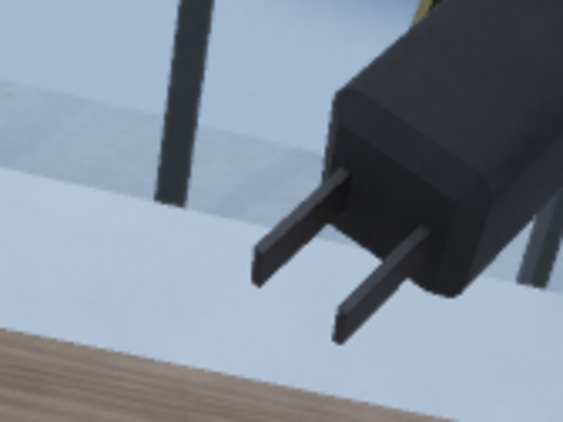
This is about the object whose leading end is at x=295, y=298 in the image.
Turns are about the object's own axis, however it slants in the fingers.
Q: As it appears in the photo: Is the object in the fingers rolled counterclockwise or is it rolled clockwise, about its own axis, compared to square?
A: clockwise

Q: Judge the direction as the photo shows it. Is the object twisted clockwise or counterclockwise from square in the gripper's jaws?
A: clockwise
